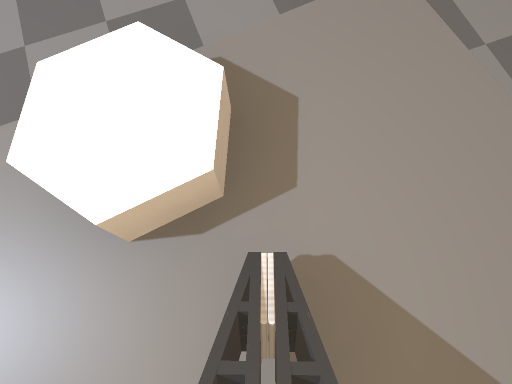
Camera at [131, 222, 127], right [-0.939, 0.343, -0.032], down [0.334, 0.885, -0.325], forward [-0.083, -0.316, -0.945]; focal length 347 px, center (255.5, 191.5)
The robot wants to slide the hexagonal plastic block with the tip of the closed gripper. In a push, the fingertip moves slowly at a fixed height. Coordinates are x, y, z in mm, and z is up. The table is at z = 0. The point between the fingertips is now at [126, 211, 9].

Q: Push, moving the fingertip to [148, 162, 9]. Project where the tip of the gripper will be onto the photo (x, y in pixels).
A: [165, 167]

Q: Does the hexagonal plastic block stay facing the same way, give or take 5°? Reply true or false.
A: true
